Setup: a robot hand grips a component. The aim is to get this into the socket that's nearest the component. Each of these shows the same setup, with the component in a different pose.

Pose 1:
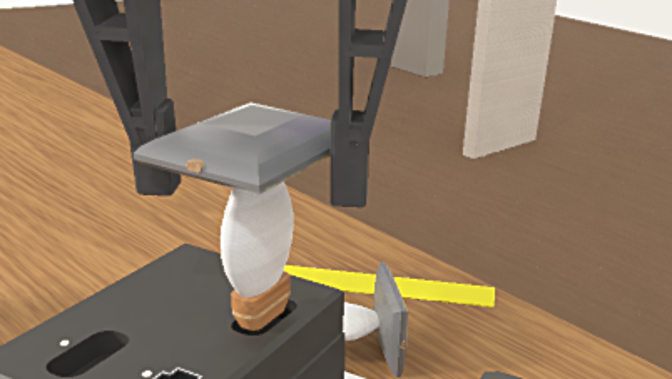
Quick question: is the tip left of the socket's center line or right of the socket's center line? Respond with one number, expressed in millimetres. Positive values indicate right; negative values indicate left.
-1
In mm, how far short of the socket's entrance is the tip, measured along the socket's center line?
0 mm

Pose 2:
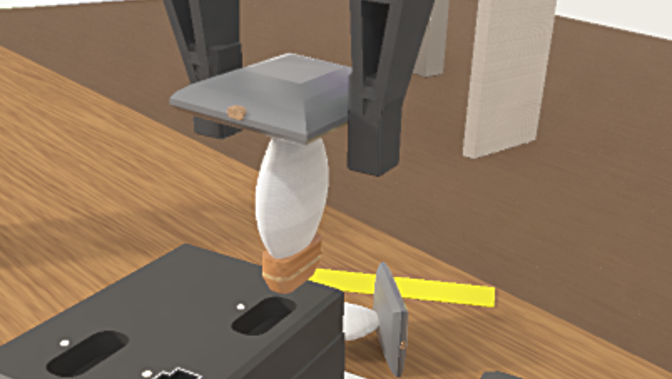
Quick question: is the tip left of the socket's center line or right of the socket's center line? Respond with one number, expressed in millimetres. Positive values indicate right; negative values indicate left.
8
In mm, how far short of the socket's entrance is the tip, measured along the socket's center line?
15 mm

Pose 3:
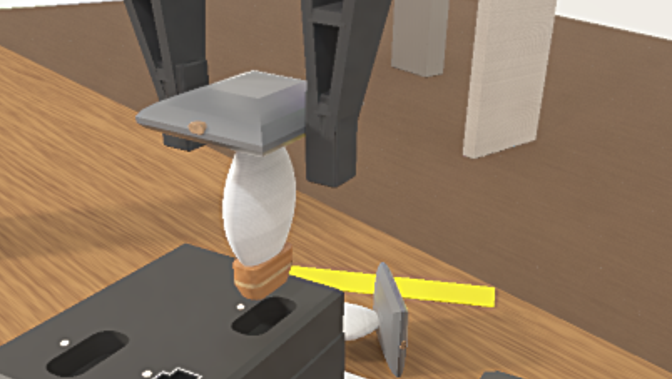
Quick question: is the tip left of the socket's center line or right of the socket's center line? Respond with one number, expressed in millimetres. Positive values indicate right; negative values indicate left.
0
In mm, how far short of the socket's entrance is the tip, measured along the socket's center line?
8 mm

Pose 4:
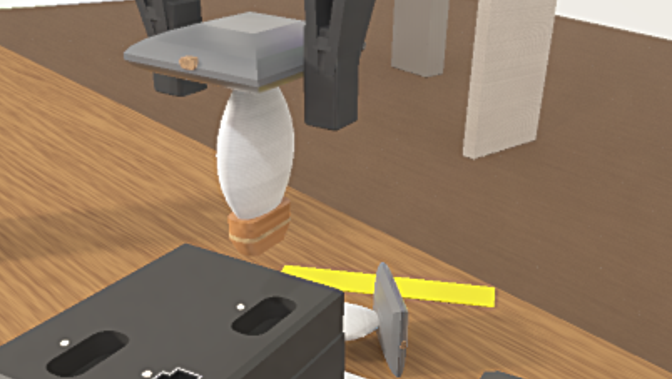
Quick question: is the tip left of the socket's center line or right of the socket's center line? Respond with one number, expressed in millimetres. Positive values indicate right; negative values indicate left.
0
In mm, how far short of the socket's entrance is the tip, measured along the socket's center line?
24 mm

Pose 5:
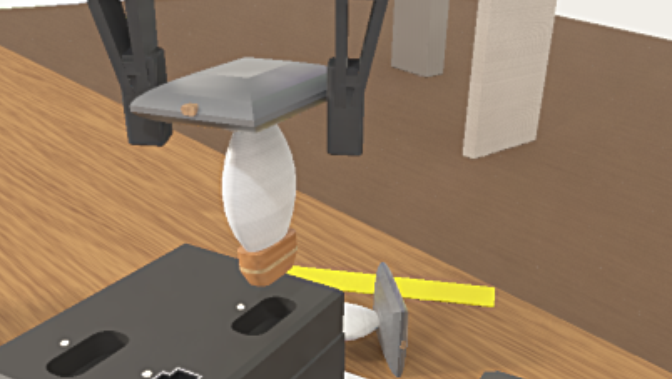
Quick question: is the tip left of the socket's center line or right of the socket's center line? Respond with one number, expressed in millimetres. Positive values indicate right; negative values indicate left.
2
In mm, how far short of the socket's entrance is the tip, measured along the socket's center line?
12 mm

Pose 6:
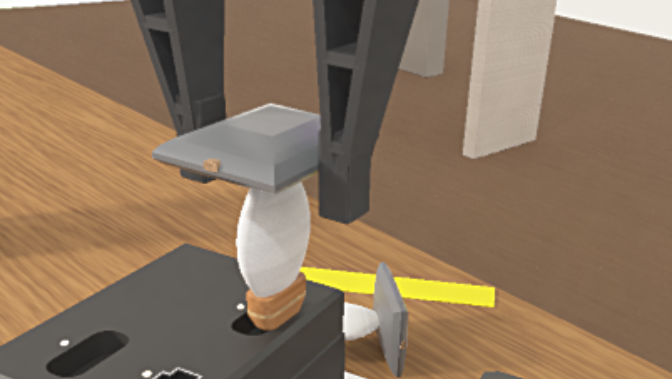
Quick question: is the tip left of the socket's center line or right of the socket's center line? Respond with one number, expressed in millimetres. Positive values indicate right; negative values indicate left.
4
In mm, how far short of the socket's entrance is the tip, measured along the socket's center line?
0 mm

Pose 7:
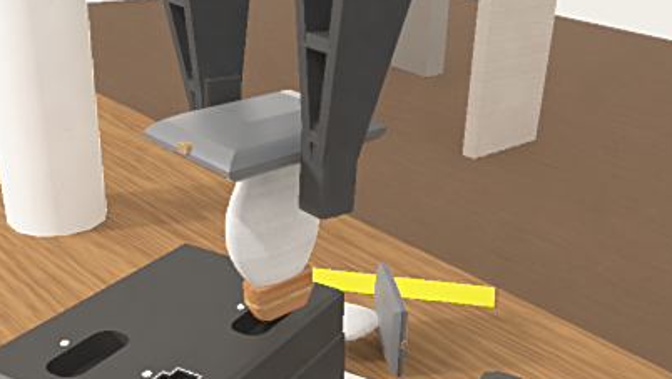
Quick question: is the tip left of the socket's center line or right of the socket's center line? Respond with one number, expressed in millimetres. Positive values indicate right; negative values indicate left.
5
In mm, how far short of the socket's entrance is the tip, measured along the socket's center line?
5 mm

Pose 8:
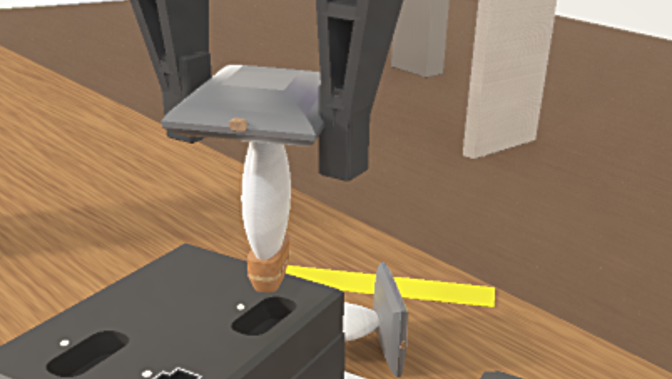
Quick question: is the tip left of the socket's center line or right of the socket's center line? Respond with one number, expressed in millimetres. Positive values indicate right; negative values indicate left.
2
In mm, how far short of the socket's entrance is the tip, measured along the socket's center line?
9 mm
